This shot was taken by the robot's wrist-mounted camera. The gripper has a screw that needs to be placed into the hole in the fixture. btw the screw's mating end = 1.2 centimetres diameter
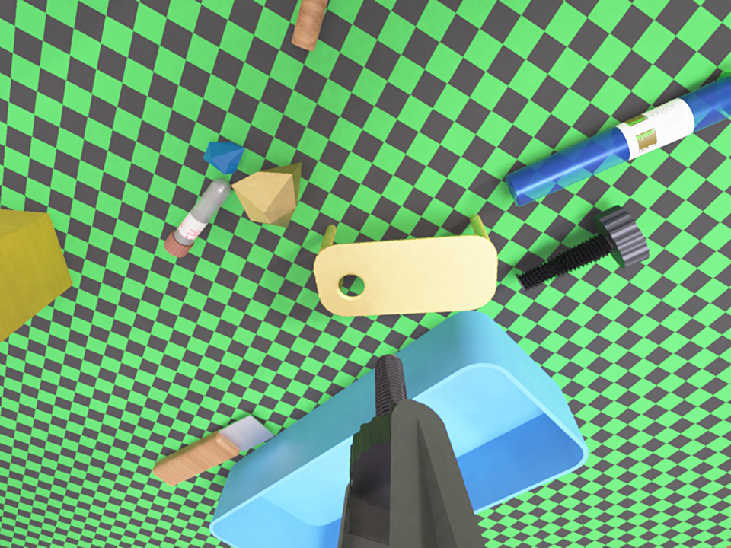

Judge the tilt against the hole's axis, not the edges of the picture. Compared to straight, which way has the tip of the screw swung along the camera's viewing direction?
Away from the camera
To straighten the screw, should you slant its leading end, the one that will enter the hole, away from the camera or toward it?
toward
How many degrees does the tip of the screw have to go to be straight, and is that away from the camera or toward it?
7°, toward the camera
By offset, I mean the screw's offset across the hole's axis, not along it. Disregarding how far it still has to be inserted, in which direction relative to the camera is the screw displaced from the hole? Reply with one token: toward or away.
away
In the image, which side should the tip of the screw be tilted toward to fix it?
Right
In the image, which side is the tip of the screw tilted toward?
Left
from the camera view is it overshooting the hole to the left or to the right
to the right
